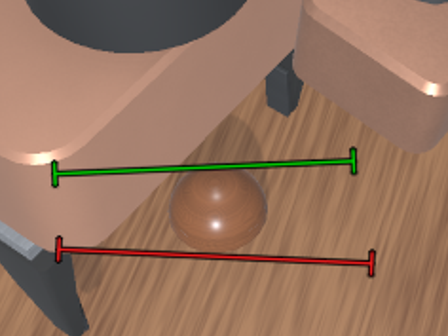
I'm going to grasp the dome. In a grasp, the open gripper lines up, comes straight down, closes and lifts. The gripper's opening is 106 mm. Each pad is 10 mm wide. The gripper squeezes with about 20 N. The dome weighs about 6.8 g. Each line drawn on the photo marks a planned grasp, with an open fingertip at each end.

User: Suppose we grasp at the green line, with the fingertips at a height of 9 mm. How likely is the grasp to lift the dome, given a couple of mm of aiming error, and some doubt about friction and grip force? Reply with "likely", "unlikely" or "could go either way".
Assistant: unlikely
